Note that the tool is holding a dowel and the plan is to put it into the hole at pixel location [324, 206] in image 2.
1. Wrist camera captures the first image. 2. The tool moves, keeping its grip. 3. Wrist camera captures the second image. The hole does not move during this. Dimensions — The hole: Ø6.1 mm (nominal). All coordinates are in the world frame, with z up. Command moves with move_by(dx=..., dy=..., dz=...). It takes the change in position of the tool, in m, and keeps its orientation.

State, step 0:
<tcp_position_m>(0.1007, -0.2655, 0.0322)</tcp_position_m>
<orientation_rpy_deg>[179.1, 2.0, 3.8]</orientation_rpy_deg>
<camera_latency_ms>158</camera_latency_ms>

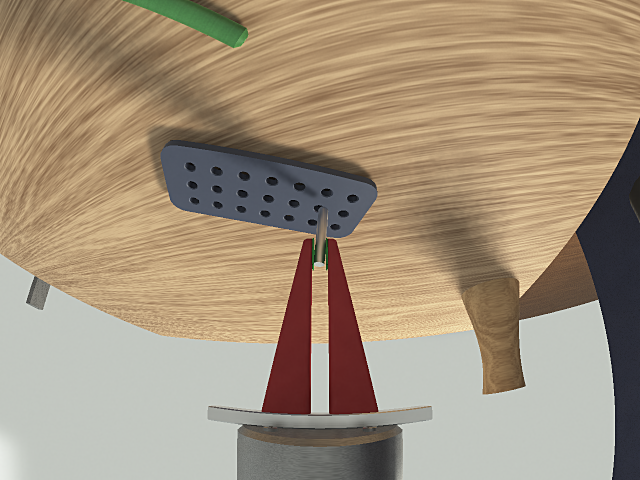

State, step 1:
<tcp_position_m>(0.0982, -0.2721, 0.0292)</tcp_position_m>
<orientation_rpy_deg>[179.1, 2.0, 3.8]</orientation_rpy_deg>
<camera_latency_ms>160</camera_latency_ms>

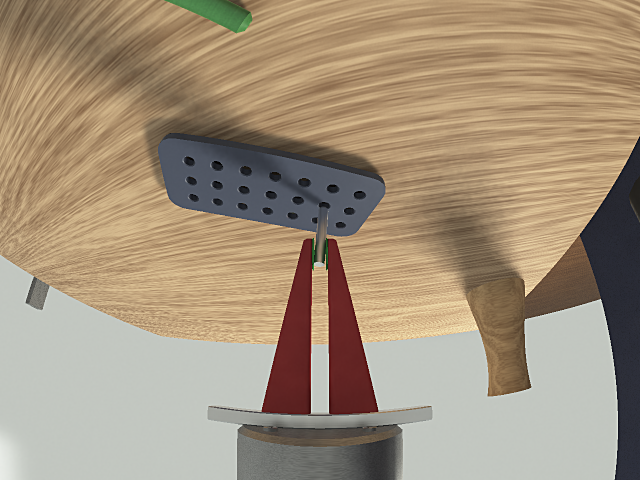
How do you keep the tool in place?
move_by(dx=0.0000, dy=0.0000, dz=0.0000)

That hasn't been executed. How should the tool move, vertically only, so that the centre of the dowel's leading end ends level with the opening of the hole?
move_by(dx=0.0000, dy=0.0000, dz=-0.0011)

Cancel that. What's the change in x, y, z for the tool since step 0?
(-0.0025, -0.0066, -0.0030)

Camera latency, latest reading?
160 ms
